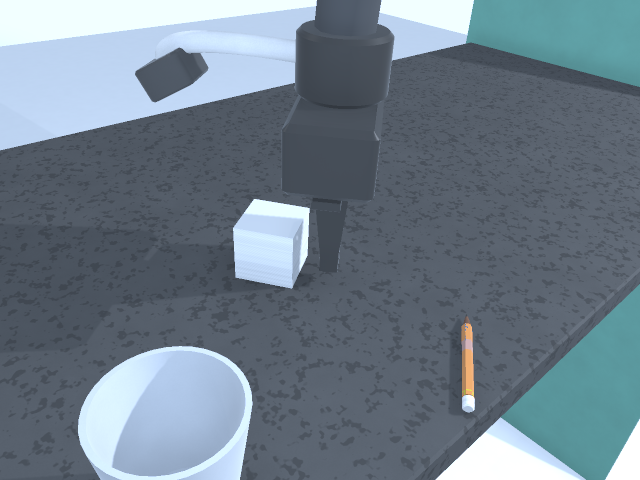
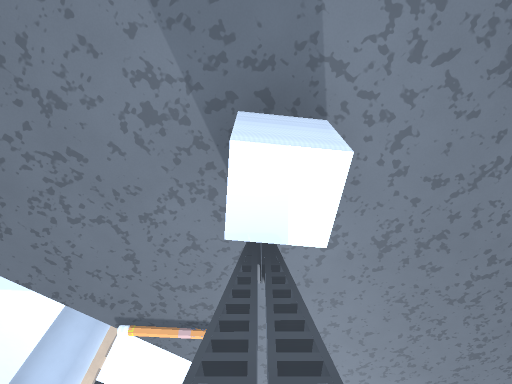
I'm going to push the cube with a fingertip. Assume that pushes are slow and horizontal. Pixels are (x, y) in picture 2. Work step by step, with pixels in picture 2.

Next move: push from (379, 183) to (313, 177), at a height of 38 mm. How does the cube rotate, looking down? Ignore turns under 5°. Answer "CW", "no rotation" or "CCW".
Center of mass: (279, 175)
Looking along the push, its line passes 7 mm right of the center of mass.
Pushing on the right turns it counterclockwise.
Answer: CCW
